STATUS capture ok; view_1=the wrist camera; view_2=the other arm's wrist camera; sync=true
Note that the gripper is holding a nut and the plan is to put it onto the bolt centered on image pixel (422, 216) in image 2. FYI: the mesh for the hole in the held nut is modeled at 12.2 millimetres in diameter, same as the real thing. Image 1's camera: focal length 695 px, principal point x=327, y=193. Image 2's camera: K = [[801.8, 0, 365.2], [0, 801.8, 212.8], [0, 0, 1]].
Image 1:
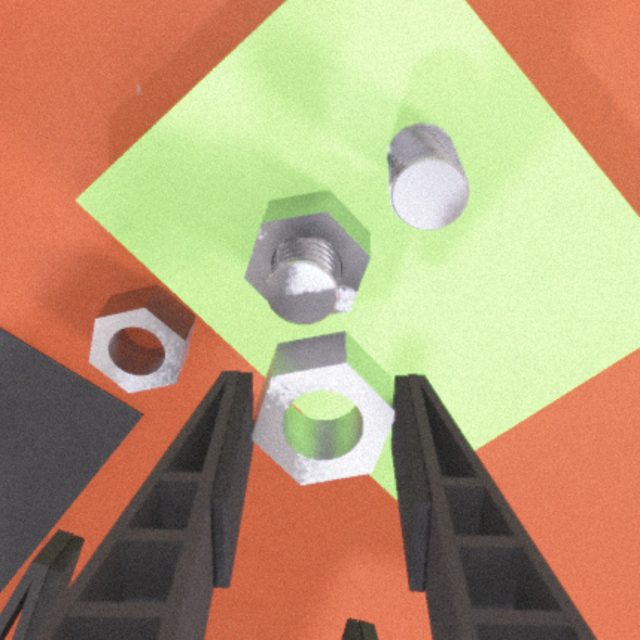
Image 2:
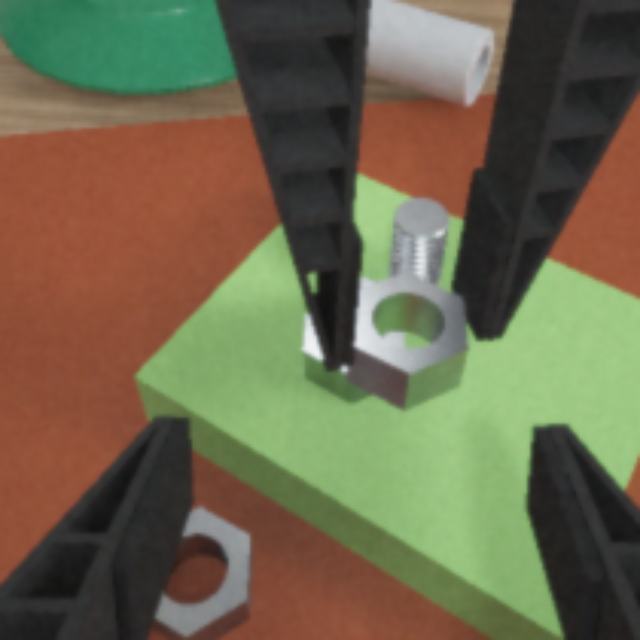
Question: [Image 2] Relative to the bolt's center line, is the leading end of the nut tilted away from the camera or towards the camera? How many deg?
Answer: towards, 5 degrees
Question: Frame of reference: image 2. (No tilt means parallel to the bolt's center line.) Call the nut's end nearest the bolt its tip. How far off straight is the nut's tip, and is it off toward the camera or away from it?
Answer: 5°, toward the camera
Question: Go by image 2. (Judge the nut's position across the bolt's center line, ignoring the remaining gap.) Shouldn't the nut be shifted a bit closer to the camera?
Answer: No
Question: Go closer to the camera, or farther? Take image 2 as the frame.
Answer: Farther.
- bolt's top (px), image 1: x=430, y=195
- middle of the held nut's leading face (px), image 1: x=323, y=387
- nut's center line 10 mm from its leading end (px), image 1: x=323, y=425
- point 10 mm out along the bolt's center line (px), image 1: x=436, y=223
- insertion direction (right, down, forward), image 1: [0.05, -0.37, 0.93]
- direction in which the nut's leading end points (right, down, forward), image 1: [0.01, -0.29, 0.96]
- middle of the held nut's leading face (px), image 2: x=402, y=358
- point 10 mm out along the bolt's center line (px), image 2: x=426, y=181
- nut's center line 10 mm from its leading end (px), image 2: x=408, y=320
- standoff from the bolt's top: 2.0 mm
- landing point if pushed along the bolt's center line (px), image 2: x=401, y=365
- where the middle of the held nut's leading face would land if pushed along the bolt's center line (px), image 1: x=324, y=380
